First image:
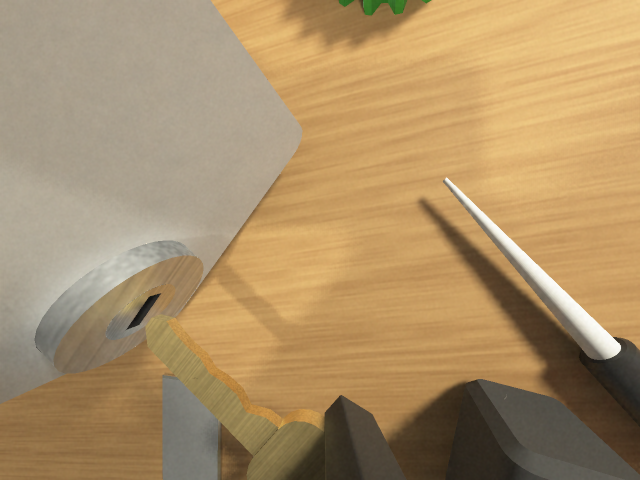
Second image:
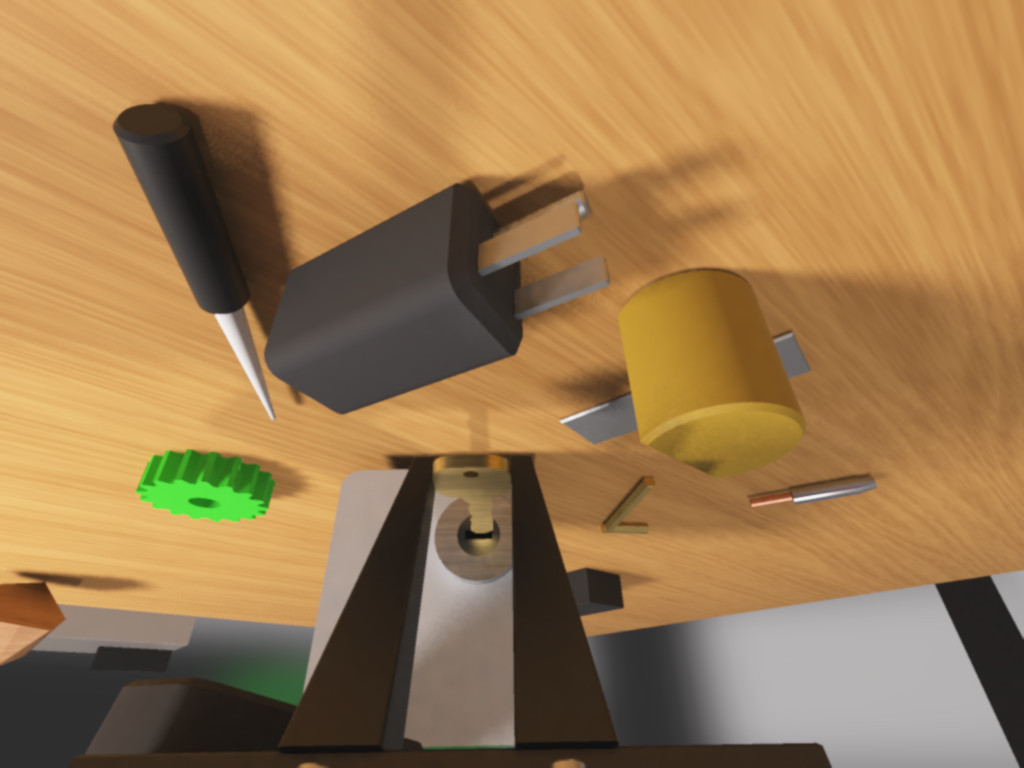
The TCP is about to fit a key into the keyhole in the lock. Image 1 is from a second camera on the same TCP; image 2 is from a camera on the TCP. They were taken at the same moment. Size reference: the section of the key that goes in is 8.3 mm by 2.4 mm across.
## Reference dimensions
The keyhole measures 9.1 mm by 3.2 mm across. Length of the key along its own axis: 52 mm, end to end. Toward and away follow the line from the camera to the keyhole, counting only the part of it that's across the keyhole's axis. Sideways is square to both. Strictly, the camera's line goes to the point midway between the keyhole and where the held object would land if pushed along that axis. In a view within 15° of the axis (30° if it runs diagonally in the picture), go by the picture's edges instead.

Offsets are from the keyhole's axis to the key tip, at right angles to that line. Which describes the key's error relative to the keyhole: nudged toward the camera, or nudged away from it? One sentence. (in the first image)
It's nudged away from the camera.
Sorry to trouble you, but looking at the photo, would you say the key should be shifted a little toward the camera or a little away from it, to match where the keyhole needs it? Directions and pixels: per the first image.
toward
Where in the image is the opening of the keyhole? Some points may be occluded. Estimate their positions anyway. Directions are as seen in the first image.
(143, 311)
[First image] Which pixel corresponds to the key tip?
(153, 320)
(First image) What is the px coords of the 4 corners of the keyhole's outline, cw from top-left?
(148, 296), (161, 292), (139, 324), (125, 330)
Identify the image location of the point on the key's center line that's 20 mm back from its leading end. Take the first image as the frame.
(221, 389)
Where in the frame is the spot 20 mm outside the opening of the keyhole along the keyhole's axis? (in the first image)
(213, 379)
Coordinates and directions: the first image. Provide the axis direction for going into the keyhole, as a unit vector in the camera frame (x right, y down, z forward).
[-0.77, -0.63, 0.14]
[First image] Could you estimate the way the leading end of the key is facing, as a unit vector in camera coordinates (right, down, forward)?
[-0.76, -0.64, 0.14]
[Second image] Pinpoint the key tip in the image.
(480, 529)
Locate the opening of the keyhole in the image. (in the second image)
(478, 534)
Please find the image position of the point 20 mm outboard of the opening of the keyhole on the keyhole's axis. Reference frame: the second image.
(474, 514)
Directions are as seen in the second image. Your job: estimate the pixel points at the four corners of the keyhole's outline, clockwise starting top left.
(465, 530), (492, 529), (492, 539), (464, 539)
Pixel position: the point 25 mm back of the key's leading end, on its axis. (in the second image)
(476, 502)
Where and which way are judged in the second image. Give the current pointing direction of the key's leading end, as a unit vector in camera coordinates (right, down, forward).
[0.00, 0.56, 0.83]
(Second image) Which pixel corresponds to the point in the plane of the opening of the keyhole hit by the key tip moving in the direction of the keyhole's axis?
(481, 531)
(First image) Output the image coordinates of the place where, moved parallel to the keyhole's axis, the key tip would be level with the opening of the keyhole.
(145, 312)
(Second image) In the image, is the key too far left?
No
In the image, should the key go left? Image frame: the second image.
Yes
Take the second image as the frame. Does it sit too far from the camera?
Yes.
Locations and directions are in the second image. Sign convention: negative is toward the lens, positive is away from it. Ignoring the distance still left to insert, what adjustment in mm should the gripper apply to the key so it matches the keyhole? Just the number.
-1
